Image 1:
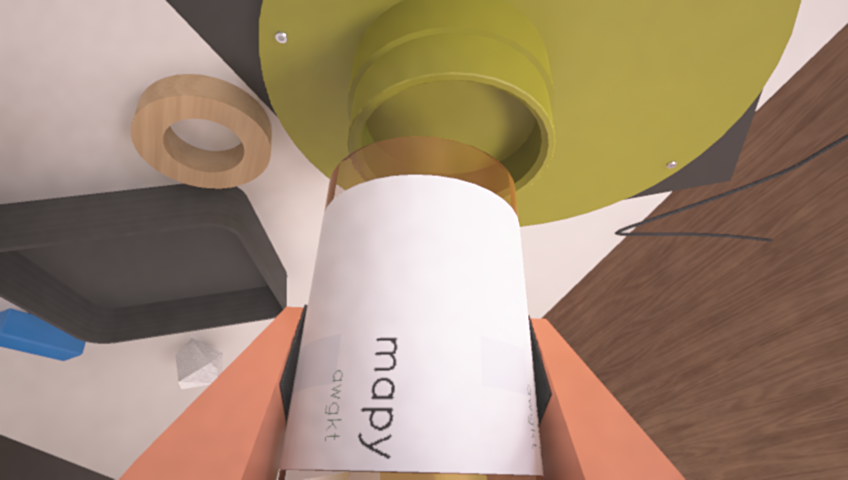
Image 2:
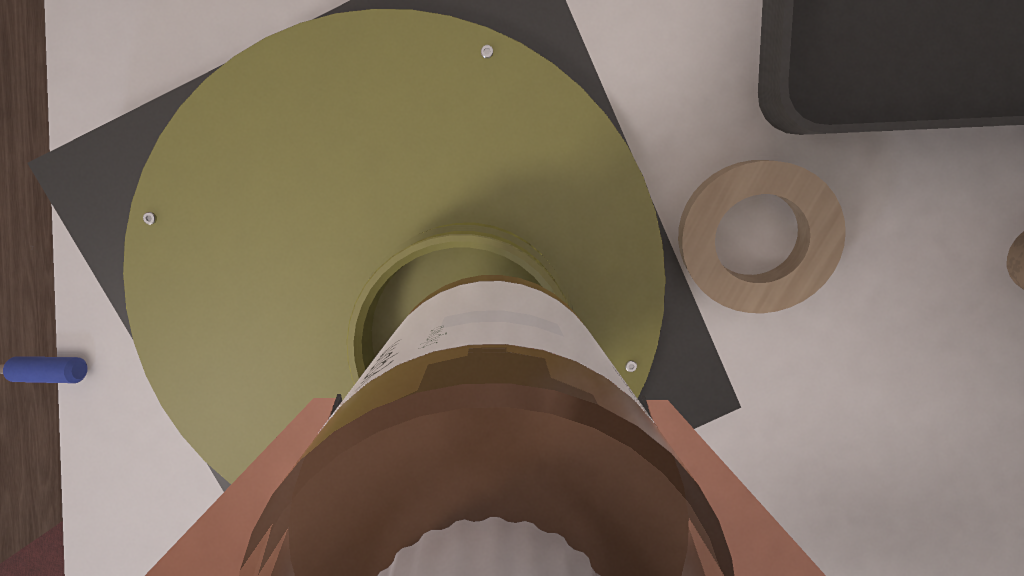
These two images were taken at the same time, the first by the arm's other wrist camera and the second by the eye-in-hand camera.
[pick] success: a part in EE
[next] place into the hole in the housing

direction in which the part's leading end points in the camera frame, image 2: [-0.03, -0.15, 0.99]
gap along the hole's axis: 18.9 mm
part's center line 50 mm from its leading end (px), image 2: (491, 456)
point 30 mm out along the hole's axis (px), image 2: (455, 379)
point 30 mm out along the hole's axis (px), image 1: (451, 231)
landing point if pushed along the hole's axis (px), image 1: (423, 149)
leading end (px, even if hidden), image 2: (492, 377)
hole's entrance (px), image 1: (450, 156)
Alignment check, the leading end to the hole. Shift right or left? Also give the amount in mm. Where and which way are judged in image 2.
left, 9.8 mm
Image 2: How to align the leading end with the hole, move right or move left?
left
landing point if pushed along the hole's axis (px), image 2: (493, 359)
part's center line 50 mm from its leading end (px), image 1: (416, 352)
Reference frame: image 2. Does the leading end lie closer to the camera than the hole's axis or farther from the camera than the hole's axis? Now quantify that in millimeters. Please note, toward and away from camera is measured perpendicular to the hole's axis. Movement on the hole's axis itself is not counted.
farther, 1.9 mm
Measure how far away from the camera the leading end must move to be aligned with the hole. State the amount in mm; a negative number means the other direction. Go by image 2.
-1.9
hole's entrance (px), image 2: (462, 349)
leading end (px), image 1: (422, 194)
